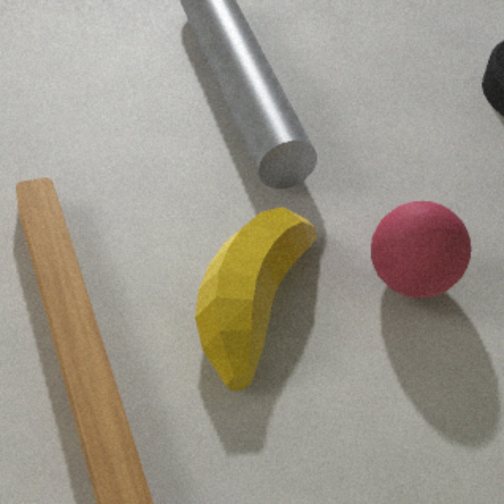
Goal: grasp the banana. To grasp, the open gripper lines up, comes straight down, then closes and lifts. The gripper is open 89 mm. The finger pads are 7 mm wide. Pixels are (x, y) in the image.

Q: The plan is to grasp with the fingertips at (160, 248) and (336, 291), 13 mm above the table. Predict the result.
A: It's held firmly, and lifts cleanly.
